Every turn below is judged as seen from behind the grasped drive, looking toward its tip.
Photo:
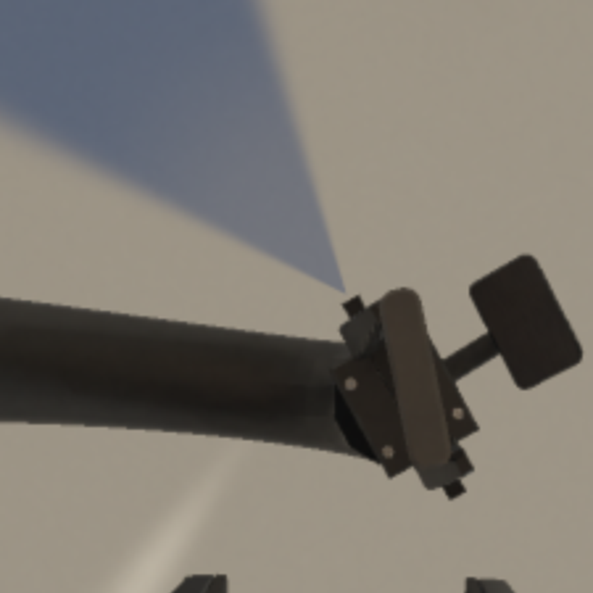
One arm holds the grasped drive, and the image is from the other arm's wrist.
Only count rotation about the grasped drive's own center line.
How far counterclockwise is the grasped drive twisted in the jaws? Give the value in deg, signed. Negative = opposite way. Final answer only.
17
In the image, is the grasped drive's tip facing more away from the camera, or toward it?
Toward
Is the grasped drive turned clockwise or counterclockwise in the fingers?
Counterclockwise
